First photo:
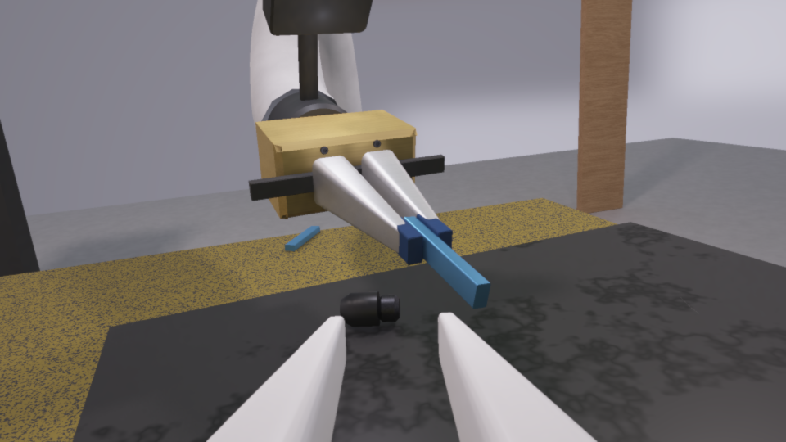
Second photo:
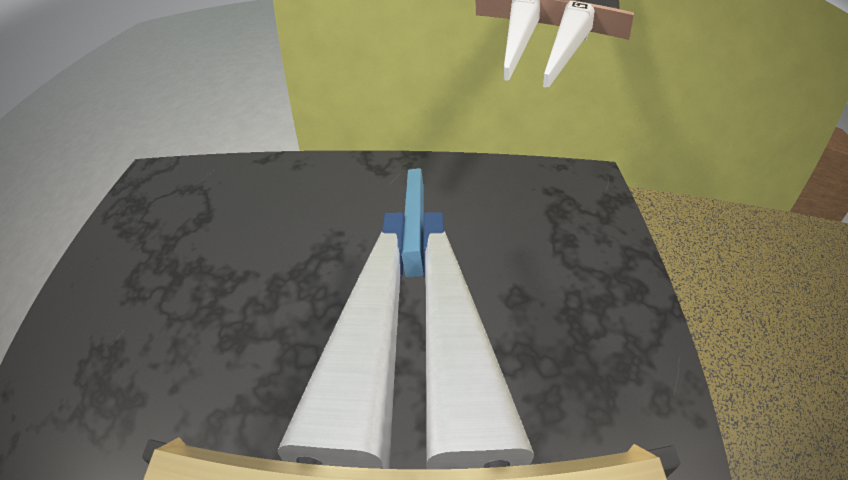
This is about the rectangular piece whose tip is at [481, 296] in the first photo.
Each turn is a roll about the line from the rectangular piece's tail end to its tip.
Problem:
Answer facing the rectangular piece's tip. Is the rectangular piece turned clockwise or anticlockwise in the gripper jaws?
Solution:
Clockwise
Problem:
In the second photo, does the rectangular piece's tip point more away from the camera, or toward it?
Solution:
Away
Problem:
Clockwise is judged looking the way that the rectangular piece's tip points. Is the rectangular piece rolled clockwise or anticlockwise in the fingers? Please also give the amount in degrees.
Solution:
6.6 degrees anticlockwise
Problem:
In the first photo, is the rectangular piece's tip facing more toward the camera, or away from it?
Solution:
Toward
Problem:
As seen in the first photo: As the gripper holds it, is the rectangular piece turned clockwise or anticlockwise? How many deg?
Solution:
6.6 degrees clockwise
